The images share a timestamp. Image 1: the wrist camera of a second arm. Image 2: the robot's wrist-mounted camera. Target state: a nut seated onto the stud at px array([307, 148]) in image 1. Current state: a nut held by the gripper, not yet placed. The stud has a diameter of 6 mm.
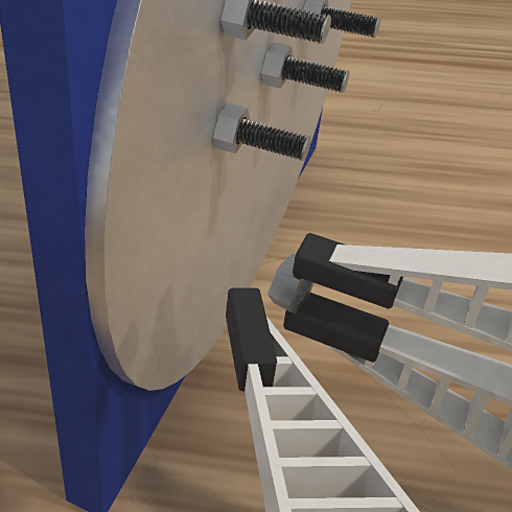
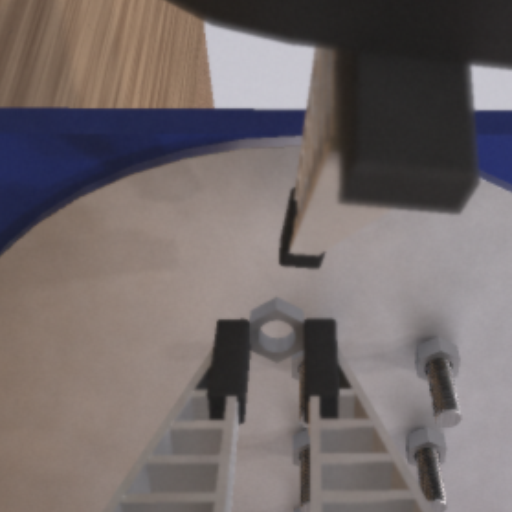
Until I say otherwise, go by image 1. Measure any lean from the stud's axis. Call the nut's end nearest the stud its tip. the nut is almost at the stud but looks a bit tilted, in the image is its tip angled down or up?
its tip is angled up.
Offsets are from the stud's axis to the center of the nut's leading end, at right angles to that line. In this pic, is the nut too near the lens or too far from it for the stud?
Too near
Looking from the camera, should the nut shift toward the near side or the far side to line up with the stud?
Far side
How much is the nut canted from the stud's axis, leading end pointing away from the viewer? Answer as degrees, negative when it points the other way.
9
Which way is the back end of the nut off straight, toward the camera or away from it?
Toward the camera, by 9°.
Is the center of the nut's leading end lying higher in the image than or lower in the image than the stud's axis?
Lower
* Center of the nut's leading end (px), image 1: [281, 277]
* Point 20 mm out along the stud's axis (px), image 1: [396, 173]
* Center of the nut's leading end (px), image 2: [277, 322]
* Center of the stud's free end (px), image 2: [312, 420]
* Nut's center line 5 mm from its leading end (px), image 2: [276, 336]
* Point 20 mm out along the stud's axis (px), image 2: [313, 498]
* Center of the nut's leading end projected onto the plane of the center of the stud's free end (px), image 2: [278, 299]
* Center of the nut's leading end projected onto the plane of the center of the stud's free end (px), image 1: [249, 266]
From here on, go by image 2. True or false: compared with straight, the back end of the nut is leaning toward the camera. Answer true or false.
true
